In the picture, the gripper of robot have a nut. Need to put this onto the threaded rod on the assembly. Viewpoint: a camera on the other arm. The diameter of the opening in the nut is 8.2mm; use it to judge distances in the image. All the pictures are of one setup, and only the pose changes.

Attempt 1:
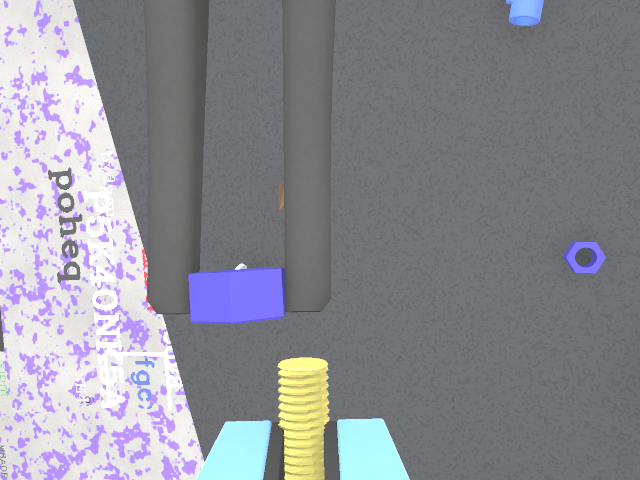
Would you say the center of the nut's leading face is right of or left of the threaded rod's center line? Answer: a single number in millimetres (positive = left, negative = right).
8.9

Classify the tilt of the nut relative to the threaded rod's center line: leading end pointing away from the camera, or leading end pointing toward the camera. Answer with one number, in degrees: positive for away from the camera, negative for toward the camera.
0

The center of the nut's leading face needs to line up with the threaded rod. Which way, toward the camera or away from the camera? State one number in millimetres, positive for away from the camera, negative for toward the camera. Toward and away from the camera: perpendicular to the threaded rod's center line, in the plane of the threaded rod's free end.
4.5
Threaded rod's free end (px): (302, 362)

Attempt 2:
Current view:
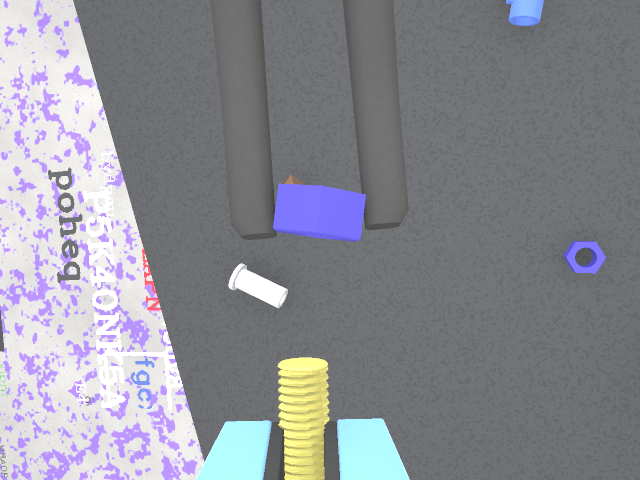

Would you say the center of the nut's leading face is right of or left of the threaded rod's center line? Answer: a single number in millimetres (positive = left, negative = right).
-2.5

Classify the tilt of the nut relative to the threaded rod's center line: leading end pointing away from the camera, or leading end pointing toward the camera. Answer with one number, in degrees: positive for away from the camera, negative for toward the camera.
0

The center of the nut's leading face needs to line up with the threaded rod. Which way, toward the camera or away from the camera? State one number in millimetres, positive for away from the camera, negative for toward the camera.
1.6
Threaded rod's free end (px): (302, 362)
